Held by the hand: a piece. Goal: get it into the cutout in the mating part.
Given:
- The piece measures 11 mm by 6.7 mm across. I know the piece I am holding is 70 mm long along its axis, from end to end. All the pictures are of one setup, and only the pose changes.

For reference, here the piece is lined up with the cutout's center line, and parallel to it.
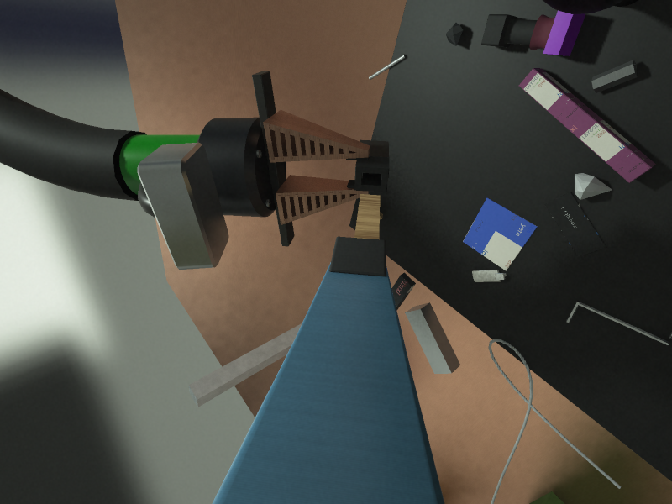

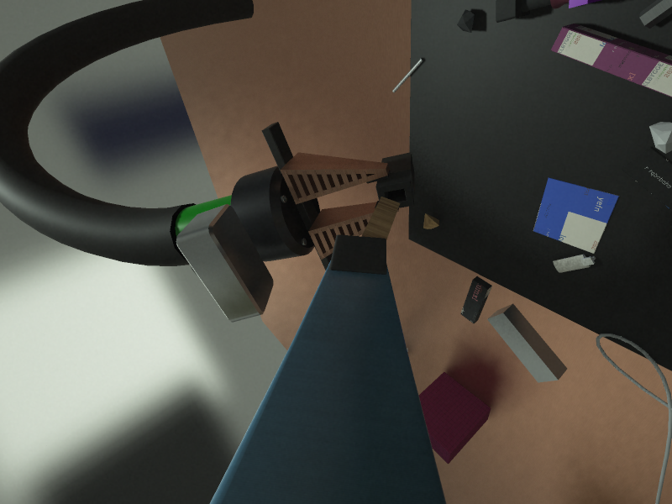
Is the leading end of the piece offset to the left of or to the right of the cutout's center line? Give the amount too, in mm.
Left, 3.2 mm
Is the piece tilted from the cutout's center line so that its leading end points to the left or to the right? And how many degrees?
Right, 7°
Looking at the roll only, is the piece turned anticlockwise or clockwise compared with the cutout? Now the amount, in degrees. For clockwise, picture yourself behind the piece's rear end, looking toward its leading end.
Clockwise, 30°
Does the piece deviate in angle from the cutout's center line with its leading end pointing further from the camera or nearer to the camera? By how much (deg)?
Further, 1°
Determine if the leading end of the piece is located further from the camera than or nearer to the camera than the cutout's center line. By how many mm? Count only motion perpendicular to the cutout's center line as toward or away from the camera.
Nearer, 4.0 mm
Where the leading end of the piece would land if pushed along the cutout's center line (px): [390, 189]
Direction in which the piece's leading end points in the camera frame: [0.30, -0.53, 0.79]

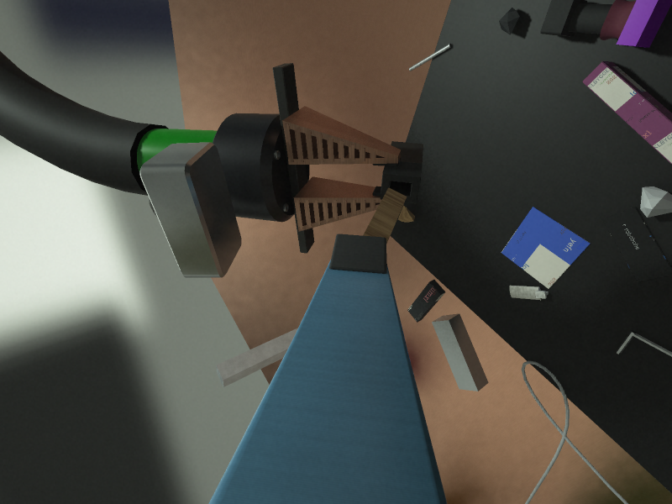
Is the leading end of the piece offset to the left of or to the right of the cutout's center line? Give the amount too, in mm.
Left, 1.7 mm
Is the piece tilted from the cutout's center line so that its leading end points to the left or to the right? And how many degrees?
Right, 7°
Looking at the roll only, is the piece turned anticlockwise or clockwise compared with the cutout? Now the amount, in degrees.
Clockwise, 19°
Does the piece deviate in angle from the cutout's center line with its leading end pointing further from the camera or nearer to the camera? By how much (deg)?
Nearer, 2°
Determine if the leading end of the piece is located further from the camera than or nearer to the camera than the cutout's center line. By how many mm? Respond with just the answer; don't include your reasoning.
Further, 1.6 mm
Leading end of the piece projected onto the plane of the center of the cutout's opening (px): [396, 190]
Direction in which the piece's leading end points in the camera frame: [0.35, -0.59, 0.73]

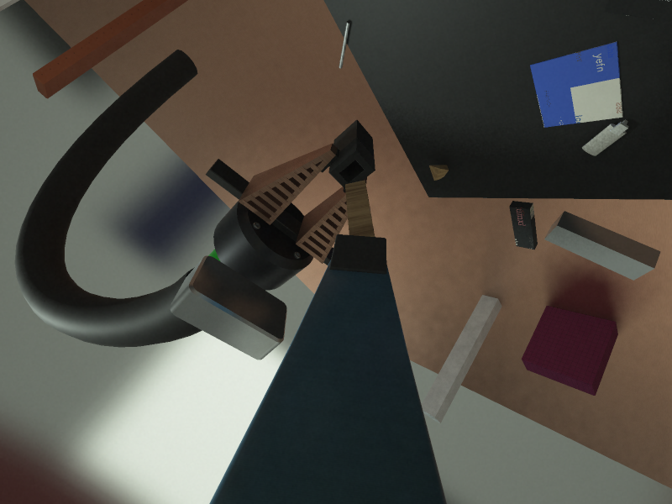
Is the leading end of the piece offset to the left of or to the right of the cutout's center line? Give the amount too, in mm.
Right, 2.7 mm
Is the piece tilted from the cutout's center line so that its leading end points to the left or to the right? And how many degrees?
Left, 4°
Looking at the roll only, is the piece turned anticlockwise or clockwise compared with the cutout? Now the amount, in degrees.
Clockwise, 29°
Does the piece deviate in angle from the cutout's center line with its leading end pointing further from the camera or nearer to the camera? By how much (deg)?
Nearer, 4°
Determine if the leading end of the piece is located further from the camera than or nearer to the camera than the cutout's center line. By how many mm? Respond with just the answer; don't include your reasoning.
Further, 3.6 mm
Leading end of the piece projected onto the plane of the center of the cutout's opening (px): [356, 177]
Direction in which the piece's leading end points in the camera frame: [-0.03, -0.67, 0.74]

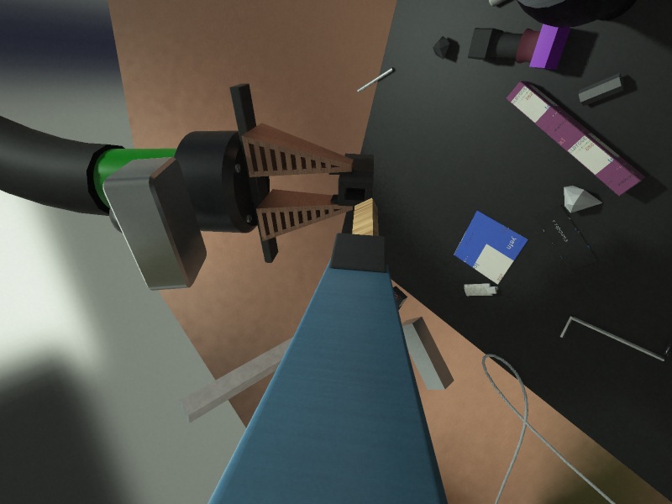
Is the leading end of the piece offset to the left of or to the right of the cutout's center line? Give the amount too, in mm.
Right, 7.2 mm
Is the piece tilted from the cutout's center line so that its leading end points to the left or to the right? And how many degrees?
Left, 1°
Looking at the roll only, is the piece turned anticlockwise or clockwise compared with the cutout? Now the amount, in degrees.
Anticlockwise, 30°
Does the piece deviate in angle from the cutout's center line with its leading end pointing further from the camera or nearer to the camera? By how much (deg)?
Further, 2°
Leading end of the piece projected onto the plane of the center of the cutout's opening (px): [366, 195]
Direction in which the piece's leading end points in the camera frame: [0.08, -0.52, 0.85]
